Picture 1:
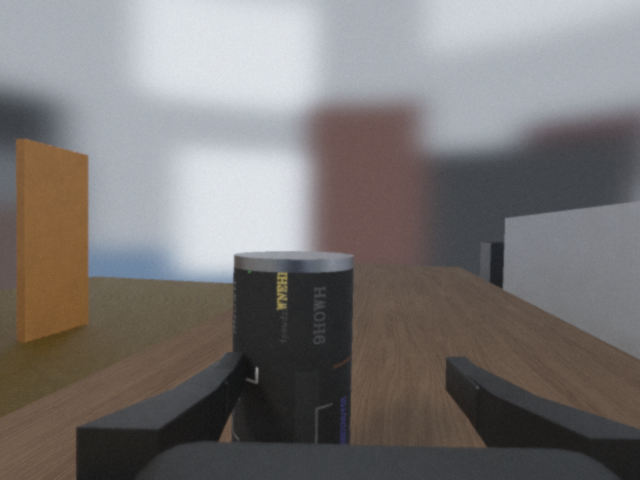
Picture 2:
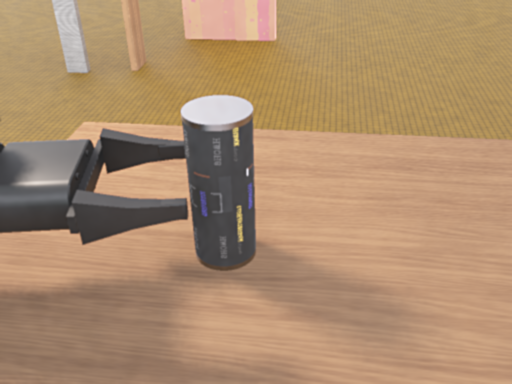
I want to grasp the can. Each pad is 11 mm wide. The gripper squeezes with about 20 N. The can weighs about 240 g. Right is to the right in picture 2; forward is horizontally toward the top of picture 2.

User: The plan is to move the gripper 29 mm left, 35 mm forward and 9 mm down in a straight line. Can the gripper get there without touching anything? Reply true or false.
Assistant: true
